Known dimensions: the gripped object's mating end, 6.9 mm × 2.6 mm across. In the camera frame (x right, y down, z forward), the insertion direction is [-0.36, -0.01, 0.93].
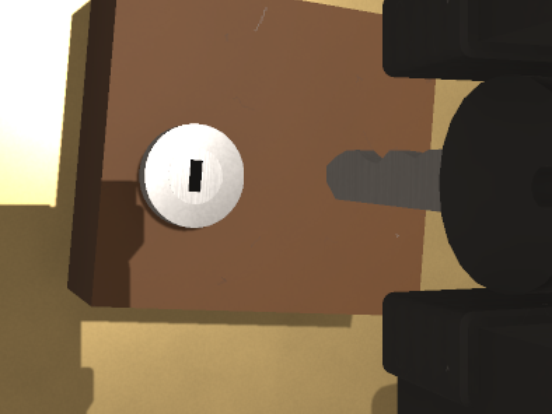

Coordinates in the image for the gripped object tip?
[334, 173]
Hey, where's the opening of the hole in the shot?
[195, 175]
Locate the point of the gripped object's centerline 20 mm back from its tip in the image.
[409, 178]
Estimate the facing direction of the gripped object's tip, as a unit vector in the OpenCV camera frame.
[-0.36, -0.04, 0.93]
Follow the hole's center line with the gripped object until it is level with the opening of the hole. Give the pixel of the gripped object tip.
[181, 174]
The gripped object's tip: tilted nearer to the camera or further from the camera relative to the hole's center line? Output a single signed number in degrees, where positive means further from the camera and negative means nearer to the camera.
0
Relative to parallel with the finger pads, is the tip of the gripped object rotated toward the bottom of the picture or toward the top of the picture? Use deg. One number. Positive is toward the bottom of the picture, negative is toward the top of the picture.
-2
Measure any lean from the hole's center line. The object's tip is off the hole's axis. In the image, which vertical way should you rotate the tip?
Down
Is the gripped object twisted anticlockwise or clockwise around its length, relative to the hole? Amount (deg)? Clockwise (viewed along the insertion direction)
5 deg anticlockwise
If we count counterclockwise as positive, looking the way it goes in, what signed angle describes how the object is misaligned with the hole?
5°
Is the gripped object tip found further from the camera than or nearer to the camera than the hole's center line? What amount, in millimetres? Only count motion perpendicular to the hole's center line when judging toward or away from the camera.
3.4 mm nearer
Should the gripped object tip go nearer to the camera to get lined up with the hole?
no
